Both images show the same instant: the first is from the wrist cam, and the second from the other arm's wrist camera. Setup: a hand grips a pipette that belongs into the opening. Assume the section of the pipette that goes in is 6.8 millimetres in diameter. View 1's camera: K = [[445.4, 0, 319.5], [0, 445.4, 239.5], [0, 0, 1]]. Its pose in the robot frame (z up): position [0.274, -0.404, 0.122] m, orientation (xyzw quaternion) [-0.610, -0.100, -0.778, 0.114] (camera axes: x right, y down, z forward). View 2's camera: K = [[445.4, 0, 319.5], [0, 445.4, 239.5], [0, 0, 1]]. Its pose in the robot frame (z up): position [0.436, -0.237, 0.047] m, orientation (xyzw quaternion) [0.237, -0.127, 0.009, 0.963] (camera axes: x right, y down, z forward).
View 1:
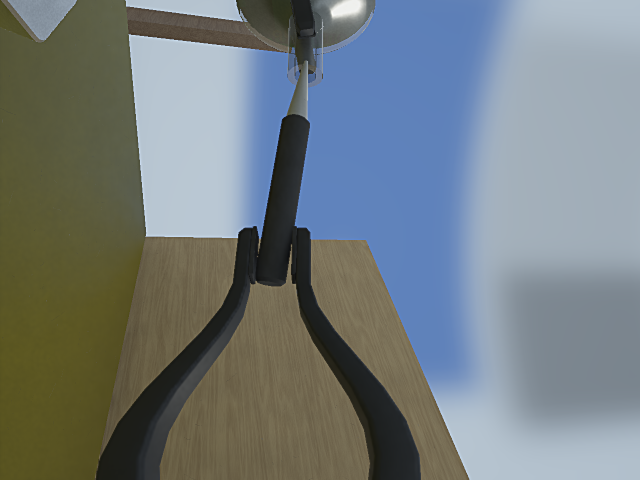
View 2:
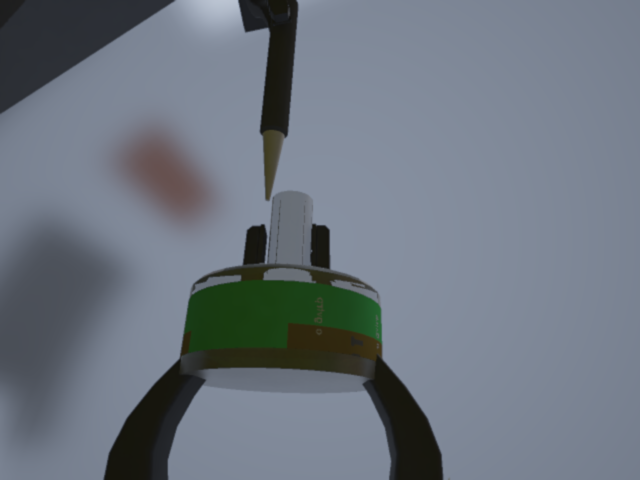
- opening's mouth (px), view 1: (305, 76)
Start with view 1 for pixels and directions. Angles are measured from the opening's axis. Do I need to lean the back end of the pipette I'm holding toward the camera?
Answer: Yes.
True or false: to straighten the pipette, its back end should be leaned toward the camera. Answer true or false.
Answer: true
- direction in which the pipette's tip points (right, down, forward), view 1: [0.13, -0.95, 0.28]
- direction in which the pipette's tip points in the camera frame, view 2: [-0.05, 0.96, -0.29]
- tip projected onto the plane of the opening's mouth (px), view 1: (306, 60)
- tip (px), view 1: (306, 61)
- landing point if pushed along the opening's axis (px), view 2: (267, 201)
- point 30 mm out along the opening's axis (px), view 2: (297, 119)
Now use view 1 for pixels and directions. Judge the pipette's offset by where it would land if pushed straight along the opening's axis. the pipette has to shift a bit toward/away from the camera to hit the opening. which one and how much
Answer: away, 7.5 mm
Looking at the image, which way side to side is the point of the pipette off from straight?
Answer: Right
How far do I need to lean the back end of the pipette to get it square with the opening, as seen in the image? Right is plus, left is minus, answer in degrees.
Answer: 7°
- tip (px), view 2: (267, 200)
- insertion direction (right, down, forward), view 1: [0.00, -0.95, 0.31]
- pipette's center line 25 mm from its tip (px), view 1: (294, 130)
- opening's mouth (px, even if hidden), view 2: (292, 201)
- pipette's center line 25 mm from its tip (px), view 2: (274, 125)
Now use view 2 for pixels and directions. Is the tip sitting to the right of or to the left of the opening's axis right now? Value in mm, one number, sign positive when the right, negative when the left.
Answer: -7.4
